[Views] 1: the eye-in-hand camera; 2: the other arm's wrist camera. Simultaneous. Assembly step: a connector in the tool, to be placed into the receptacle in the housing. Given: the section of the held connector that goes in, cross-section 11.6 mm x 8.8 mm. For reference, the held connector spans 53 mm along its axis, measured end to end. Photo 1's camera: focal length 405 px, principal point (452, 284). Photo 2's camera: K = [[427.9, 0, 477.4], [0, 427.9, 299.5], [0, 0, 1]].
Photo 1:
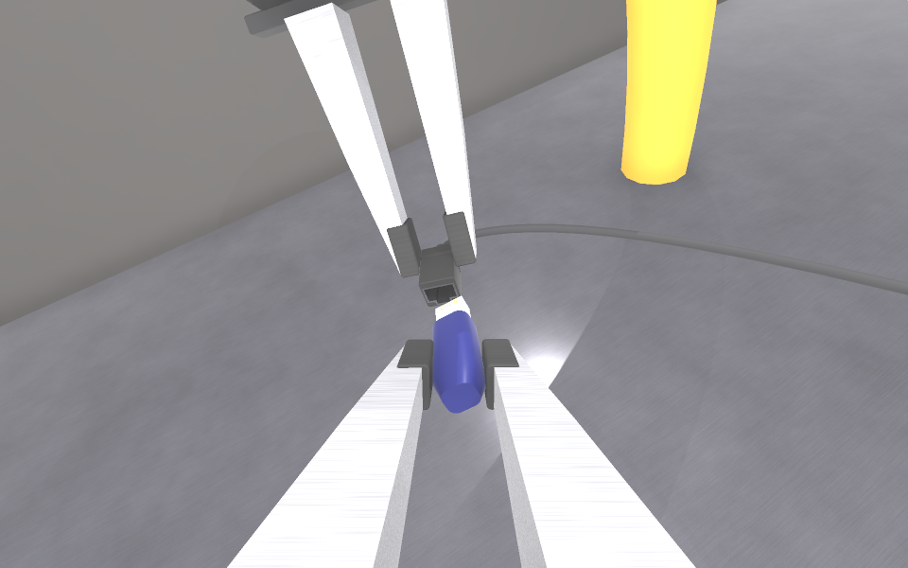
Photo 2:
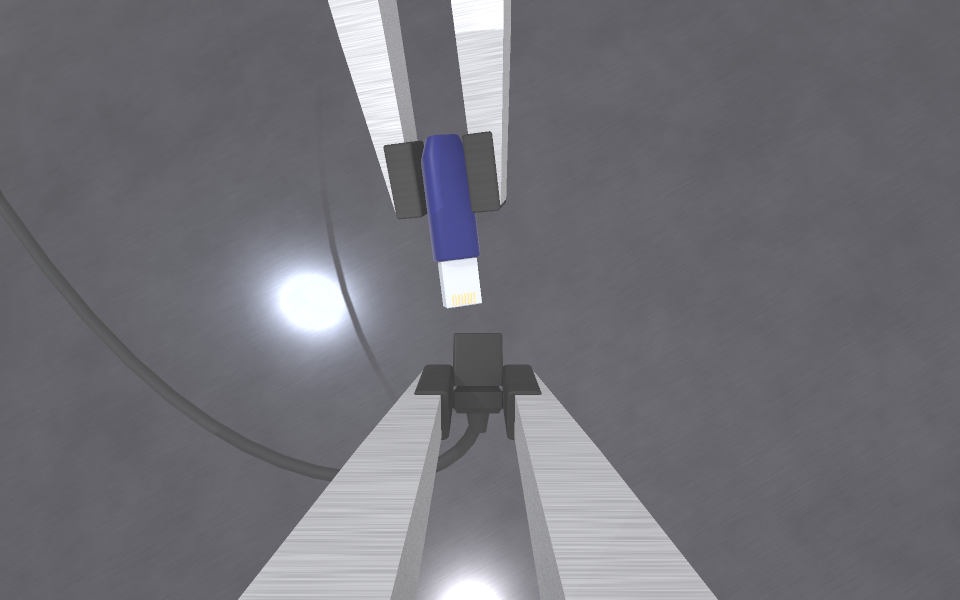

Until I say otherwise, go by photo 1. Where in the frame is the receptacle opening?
(440, 293)
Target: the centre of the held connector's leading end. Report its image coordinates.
(452, 308)
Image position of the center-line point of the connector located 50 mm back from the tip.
(460, 391)
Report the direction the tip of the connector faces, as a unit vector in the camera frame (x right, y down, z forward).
[-0.04, -0.42, 0.91]
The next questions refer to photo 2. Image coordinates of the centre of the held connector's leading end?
(462, 305)
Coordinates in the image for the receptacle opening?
(477, 335)
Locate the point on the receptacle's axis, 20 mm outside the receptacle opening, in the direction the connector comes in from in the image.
(477, 275)
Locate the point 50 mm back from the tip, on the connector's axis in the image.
(443, 148)
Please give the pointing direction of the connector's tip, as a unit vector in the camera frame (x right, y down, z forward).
[0.12, 0.99, 0.11]
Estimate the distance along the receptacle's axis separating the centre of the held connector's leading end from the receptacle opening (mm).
10 mm
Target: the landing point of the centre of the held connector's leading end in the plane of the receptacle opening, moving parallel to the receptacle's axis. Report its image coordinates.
(462, 335)
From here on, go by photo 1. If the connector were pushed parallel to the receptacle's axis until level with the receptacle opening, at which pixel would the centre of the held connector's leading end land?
(452, 290)
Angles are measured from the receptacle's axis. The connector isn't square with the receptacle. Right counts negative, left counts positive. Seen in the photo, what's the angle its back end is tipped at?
-2°
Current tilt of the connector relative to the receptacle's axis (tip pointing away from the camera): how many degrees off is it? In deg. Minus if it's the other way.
19
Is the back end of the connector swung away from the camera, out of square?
No
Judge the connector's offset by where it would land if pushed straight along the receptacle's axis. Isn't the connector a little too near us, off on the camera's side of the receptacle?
Yes
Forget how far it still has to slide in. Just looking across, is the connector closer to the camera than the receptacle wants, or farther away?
closer
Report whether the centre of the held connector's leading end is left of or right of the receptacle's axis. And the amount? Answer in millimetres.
right, 5 mm
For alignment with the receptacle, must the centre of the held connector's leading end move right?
no
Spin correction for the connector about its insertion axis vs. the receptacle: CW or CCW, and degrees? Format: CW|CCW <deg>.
CW 14
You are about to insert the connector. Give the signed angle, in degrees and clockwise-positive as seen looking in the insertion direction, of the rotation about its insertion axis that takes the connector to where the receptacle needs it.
+14°
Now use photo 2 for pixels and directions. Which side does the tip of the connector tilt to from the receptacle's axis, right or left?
right
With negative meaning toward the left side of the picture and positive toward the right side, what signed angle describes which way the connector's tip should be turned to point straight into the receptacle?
-7°
